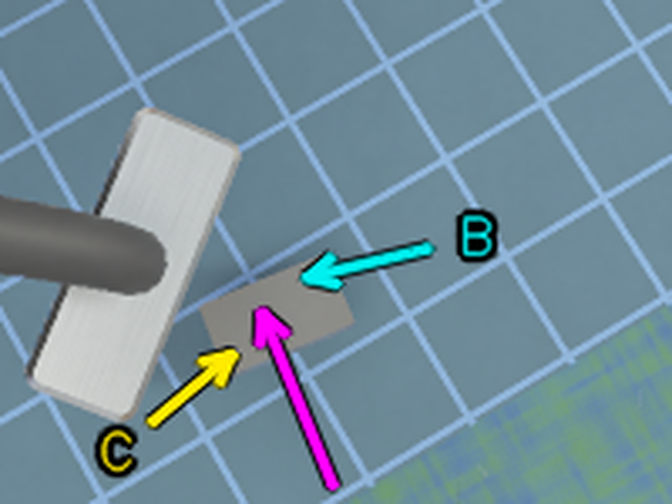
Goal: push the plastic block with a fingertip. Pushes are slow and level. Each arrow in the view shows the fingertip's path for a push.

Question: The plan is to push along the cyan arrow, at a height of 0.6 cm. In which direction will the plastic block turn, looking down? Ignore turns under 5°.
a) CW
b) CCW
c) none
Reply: b
